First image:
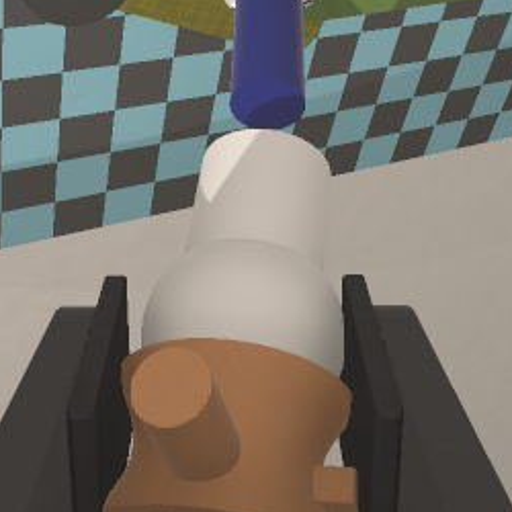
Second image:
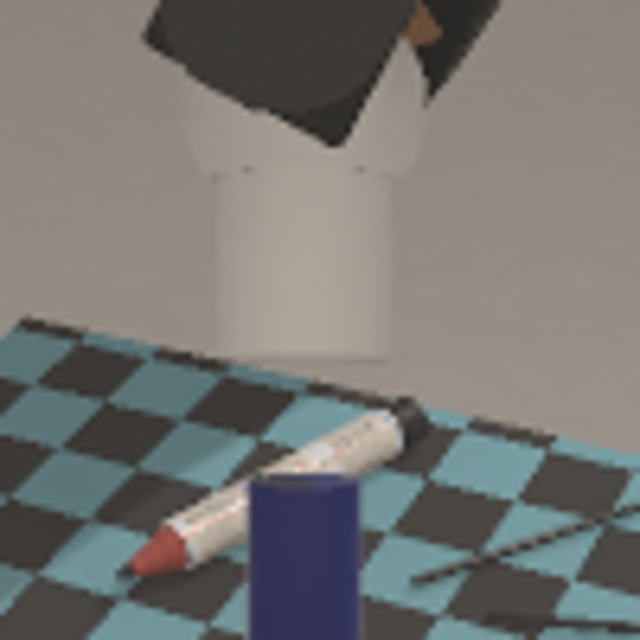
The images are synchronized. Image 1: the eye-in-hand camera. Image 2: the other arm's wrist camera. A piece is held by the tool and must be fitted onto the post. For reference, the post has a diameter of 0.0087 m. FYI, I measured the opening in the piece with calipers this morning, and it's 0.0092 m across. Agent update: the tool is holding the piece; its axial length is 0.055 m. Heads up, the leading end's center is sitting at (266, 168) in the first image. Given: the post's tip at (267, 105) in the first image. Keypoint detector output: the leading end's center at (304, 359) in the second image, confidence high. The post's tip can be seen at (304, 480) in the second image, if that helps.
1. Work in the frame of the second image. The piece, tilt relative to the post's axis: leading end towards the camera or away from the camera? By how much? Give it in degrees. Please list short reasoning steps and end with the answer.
If it were straight, the piece would be seen about 86° from end-on
It's seen about 91° from end-on
Its back end leans 91 - 86 = 5° away from the camera, so its leading end points towards the camera
=> towards, 5°
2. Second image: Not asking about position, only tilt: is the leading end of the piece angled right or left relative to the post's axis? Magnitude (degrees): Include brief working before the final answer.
Leading end at (304, 359)
10 mm back along its center line: (304, 228)
If it were straight, that would be at (304, 227)
The difference has a component of 0.1 px left
At about 13.16 px/mm, that's 0.1 / 13.16 = 0.0 mm
Its back end leans asin(0.0 / 10) = 0° that way
=> 0°
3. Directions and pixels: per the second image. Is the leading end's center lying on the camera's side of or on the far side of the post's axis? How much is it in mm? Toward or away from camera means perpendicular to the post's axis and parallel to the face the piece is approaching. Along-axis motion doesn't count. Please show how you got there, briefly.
The second image: leading end at (304, 359), post at (304, 480)
The first image: leading end at (266, 168), post at (267, 105)
Let g be the gap along the axis, d the offset away from the second image's camera, and s the offset to the right in the second image
s ≈ 0.0 mm
In the second image it looks 9.3 mm out along the axis: 0.99 g + 0.14 d = 9.3
In the first image it looks 0.0 mm across the axis (right is positive): -0.97 d - 0.25 s = 0.0
Solving: g = 9.4 mm, d = 0.0 mm
=> 0.0 mm
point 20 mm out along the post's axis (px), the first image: (265, 252)
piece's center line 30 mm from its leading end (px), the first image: (227, 450)
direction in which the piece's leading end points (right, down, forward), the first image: [0.13, -0.72, 0.68]
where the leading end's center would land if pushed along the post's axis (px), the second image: (304, 480)
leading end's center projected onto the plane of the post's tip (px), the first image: (267, 105)
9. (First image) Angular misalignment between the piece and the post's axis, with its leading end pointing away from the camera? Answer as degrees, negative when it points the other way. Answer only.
-1
